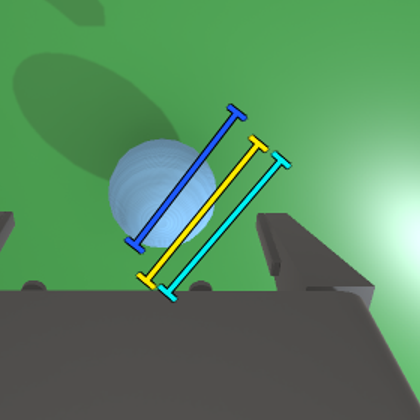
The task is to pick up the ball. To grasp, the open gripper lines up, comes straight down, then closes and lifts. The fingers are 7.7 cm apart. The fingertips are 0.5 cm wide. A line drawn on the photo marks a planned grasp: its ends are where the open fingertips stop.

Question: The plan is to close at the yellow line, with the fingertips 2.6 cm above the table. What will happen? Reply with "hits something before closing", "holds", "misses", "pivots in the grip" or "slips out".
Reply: slips out
